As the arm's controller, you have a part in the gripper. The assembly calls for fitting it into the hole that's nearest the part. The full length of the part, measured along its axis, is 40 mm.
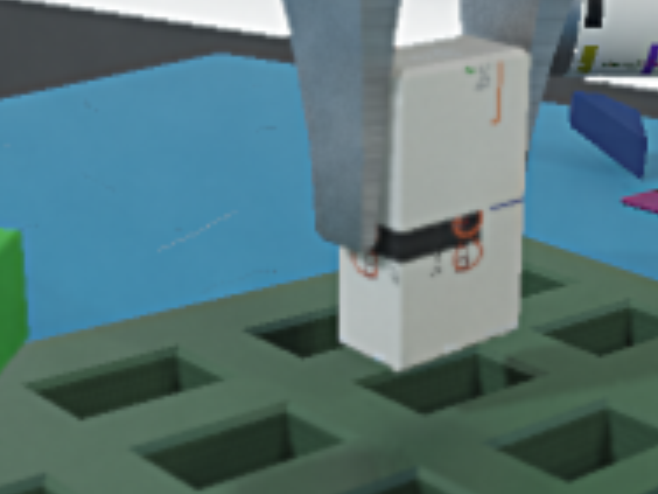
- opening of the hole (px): (452, 377)
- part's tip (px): (430, 339)
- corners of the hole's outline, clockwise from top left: (361, 381), (477, 346), (540, 372), (424, 411)
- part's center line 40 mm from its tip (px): (435, 54)
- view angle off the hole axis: 68 degrees
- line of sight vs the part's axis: 67 degrees
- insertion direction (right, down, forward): [-0.06, 0.92, 0.38]
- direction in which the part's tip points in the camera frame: [-0.04, 0.90, 0.43]
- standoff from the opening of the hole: 8 mm
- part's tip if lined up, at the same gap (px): (454, 325)
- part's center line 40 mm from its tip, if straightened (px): (442, 52)
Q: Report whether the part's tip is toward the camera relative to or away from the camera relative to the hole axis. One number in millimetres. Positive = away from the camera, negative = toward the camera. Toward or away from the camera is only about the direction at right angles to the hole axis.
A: -6
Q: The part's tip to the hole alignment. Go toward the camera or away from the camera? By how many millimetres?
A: away, 6 mm
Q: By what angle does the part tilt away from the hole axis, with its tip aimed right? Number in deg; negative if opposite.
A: 1
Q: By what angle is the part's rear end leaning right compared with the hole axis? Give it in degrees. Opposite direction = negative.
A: -1
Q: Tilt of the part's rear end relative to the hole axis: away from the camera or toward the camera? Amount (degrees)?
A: toward, 3 degrees
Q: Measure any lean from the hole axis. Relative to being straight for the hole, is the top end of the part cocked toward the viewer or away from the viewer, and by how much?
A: Toward the viewer, 3°
